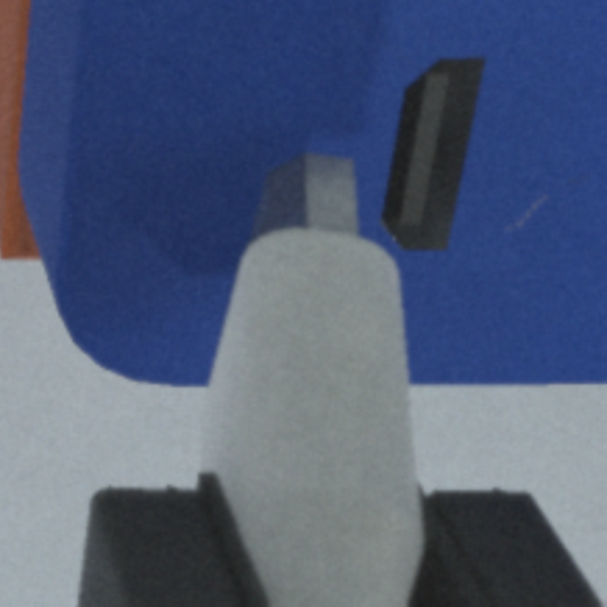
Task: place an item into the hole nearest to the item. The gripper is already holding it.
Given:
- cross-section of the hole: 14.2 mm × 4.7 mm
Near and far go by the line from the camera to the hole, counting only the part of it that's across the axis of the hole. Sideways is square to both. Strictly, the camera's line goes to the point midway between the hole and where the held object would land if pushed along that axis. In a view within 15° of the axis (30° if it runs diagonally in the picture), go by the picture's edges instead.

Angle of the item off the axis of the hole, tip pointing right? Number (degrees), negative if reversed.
20
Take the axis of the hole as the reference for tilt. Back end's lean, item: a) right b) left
b
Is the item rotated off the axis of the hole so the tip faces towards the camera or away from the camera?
Towards
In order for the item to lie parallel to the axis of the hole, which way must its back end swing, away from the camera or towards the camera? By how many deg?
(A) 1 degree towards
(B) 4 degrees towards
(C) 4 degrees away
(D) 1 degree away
B
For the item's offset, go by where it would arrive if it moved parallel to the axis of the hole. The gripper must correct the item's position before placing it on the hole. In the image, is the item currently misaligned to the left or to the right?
To the left
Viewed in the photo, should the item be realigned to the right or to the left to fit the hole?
Right
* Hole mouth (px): (429, 156)
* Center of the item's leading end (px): (290, 230)
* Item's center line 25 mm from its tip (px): (300, 594)
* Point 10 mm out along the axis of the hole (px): (496, 245)
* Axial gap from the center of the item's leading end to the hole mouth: 4.4 mm
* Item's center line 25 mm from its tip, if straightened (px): (454, 519)
